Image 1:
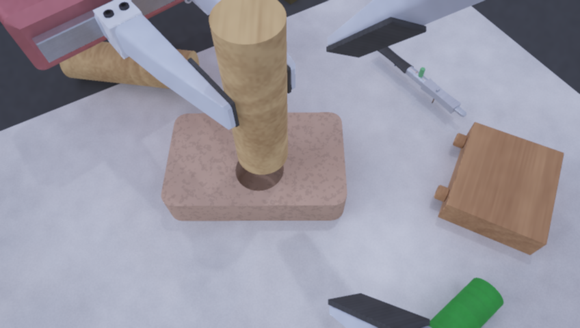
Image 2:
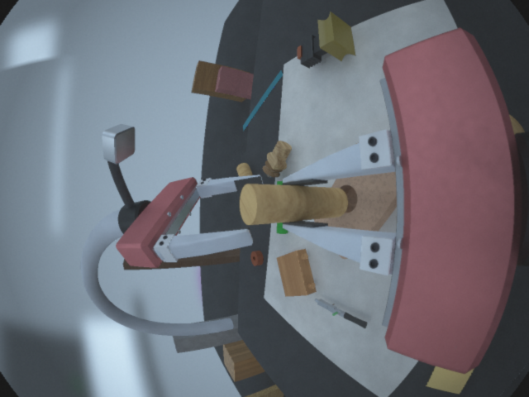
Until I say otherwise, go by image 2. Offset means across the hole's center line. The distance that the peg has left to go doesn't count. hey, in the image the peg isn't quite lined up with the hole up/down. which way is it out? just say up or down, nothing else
down
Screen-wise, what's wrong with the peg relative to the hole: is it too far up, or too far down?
It's too far down on the screen.
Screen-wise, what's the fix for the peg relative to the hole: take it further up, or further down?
Take it further up on the screen.
